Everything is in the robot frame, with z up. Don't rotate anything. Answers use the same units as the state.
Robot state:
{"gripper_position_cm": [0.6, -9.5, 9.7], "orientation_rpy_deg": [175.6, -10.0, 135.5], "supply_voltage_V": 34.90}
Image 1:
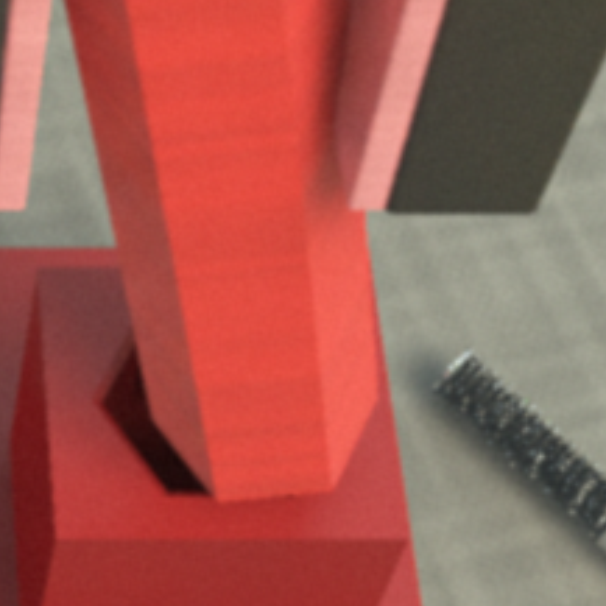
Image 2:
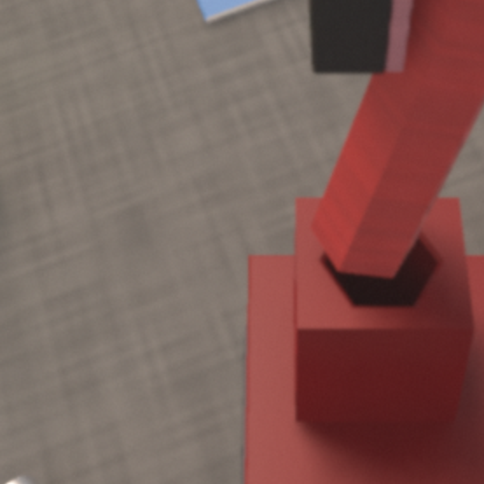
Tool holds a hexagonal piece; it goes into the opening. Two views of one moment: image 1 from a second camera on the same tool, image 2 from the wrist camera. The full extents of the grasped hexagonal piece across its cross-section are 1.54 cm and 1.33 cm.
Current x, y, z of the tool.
[0.6, -9.5, 9.7]

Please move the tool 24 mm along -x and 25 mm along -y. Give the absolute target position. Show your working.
Now at [0.6, -9.5, 9.7]
Move by [-2.4, -2.5, 0.0]
x: 0.6 - 2.4 = -1.8
y: -9.5 - 2.5 = -12.0
z: 9.7 + 0.0 = 9.7
Answer: [-1.8, -12.0, 9.7]
